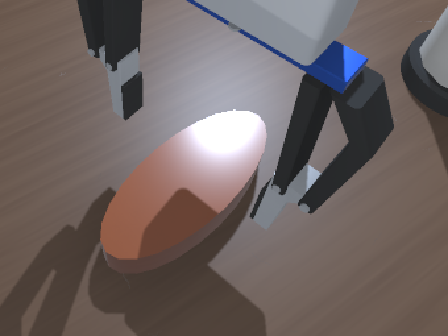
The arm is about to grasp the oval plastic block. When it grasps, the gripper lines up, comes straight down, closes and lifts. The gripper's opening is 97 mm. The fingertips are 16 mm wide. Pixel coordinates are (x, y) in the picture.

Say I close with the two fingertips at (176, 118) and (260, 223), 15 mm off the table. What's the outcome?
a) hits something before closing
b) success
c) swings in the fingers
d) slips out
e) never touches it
b
